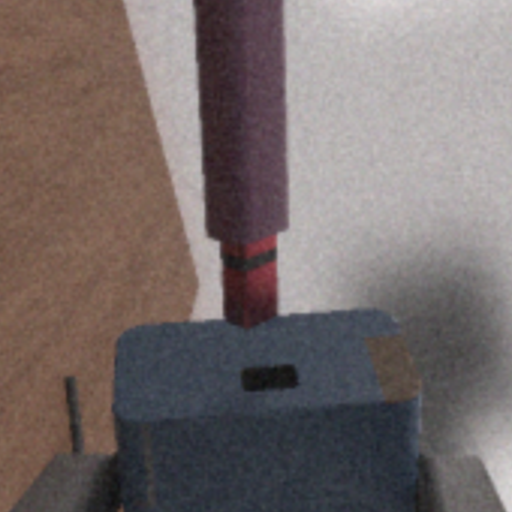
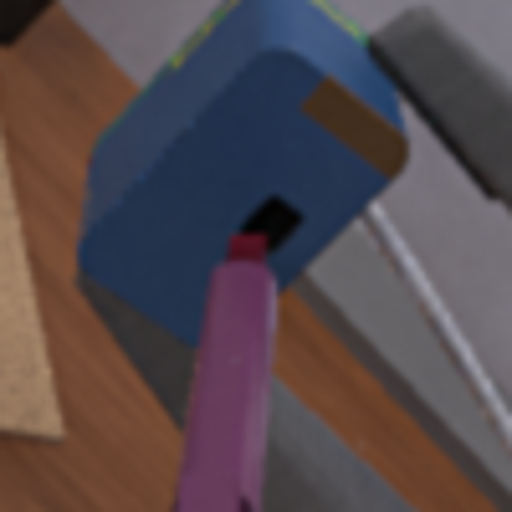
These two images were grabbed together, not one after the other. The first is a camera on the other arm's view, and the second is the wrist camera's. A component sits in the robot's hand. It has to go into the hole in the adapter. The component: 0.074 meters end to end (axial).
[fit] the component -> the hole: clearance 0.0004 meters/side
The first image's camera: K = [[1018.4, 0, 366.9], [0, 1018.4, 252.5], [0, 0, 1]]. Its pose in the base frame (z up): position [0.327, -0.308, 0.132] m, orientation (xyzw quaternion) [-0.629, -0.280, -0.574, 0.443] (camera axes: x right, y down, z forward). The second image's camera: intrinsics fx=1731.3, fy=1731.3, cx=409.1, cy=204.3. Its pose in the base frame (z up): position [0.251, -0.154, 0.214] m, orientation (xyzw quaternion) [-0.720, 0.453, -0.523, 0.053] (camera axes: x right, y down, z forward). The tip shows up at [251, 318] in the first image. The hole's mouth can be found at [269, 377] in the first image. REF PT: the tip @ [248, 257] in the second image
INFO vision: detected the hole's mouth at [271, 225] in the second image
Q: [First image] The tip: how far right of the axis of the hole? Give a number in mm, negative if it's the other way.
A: -1.7
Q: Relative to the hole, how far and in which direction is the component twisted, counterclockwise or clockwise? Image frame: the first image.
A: It's twisted 42° counterclockwise.
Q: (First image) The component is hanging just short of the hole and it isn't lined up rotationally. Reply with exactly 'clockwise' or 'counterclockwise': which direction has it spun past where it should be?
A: counterclockwise
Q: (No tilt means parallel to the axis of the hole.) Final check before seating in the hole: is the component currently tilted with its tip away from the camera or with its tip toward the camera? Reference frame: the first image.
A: It is tilted with its tip 6° toward the camera.
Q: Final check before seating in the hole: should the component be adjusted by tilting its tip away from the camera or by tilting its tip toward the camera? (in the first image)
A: It should be adjusted by tilting its tip 6° away from the camera.
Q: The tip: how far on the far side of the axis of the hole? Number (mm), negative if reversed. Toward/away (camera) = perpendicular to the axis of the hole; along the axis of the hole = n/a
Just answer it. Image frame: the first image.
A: 1.8
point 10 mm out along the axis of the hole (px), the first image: [267, 297]
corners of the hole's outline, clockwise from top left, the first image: [240, 368], [293, 364], [298, 387], [244, 391]
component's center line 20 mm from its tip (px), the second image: [236, 356]
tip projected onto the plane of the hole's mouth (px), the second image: [246, 225]
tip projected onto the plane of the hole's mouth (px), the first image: [253, 369]
